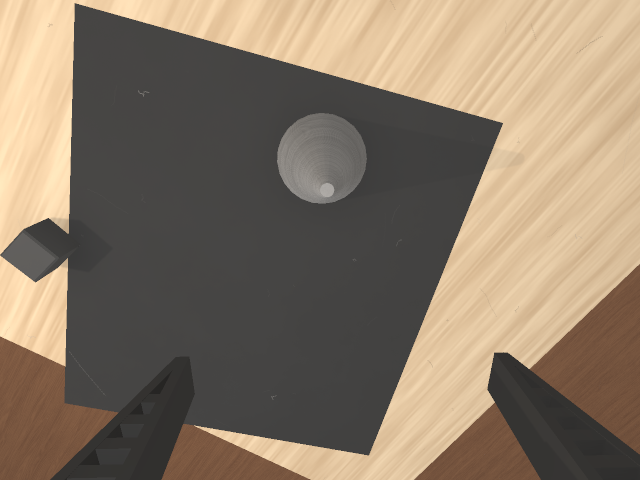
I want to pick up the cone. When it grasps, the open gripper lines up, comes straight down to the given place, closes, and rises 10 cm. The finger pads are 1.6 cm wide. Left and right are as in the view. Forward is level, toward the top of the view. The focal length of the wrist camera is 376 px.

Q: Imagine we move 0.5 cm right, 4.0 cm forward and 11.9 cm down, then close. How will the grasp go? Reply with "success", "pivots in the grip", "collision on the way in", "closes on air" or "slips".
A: success

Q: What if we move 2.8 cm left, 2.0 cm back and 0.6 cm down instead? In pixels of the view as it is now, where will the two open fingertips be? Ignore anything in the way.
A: (129, 408) and (404, 404)
